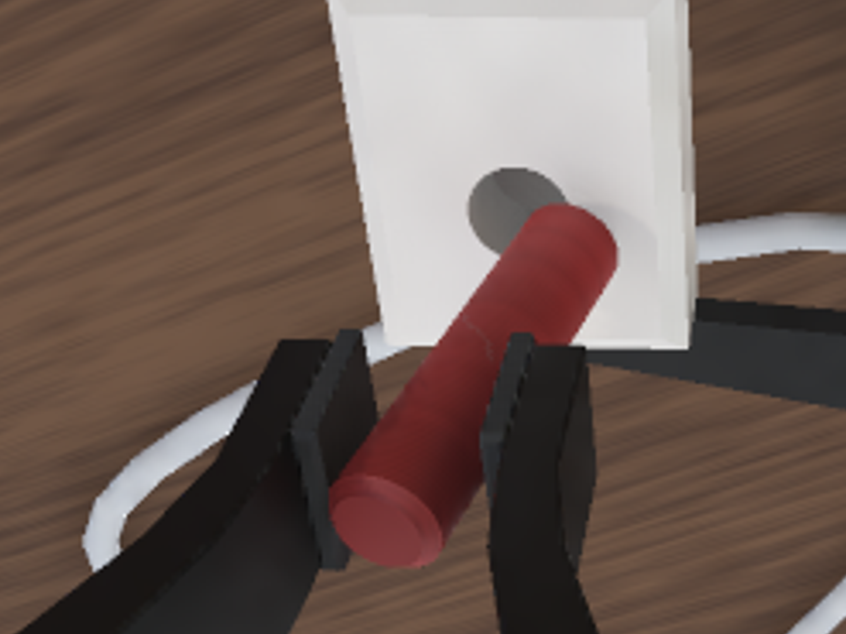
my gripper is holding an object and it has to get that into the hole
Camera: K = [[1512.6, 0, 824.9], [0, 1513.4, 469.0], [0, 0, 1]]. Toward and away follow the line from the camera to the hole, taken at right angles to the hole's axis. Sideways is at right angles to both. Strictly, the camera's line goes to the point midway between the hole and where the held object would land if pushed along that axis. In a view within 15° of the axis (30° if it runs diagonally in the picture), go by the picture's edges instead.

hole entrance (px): (519, 215)
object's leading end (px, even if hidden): (575, 240)
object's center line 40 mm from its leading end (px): (386, 519)
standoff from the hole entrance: 2 mm
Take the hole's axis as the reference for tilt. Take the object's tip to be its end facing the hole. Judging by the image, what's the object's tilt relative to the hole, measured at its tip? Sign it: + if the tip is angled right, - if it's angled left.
10°
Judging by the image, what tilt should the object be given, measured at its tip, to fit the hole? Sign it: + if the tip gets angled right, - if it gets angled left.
-10°
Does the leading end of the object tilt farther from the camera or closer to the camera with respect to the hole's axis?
closer
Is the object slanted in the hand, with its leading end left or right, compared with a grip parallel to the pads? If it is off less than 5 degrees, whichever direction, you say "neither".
right
